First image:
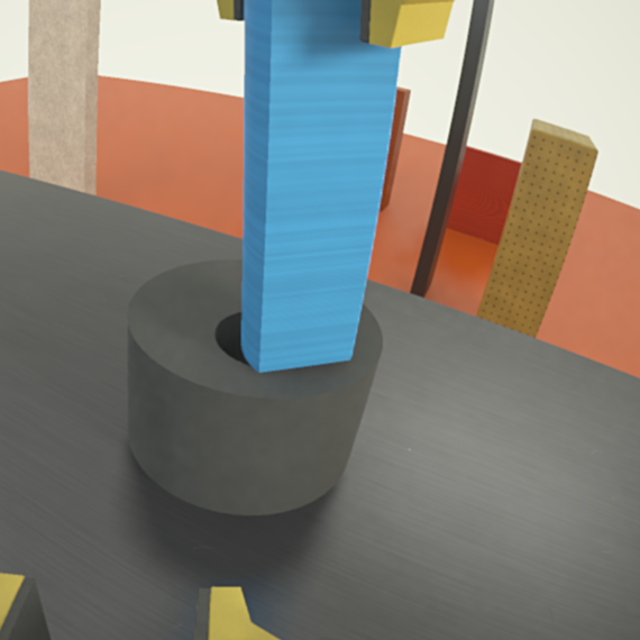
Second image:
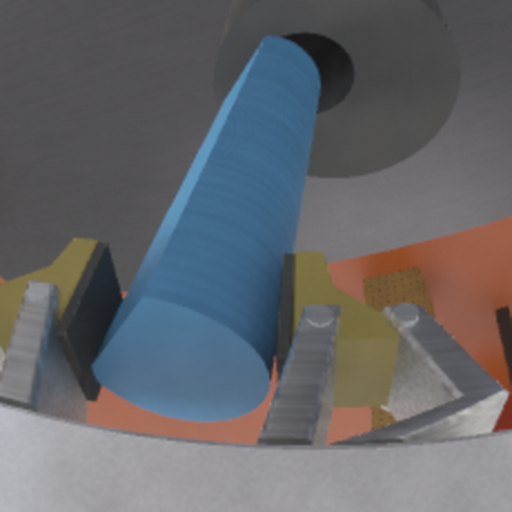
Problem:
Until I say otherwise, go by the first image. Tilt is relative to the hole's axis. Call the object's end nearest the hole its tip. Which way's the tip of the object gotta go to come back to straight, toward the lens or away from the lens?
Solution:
Toward
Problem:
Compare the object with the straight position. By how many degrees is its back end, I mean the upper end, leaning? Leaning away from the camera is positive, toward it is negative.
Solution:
-12°
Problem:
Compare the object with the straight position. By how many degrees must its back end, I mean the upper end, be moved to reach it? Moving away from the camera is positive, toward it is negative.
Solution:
+12°
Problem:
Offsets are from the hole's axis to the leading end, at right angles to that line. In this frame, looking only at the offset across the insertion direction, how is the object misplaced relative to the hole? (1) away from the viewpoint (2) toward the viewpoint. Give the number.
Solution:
2
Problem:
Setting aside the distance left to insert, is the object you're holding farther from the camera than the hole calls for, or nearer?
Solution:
Nearer
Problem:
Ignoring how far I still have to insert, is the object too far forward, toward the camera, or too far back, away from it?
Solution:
It's too far forward.
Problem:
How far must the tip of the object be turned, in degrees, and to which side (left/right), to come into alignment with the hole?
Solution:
4 degrees, left
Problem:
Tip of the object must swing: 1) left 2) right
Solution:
1
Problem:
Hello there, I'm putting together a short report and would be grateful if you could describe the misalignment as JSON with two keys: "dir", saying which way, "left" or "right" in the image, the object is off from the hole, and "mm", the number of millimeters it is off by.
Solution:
{"dir": "right", "mm": 10.8}
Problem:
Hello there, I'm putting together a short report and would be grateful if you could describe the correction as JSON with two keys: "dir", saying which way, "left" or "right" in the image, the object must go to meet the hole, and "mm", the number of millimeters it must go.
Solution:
{"dir": "left", "mm": 10.8}
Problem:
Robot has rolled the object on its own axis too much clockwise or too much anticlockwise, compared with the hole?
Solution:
clockwise
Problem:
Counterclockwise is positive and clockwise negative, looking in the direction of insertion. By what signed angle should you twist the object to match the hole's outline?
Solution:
+32°
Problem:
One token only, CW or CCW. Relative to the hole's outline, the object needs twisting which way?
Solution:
CCW
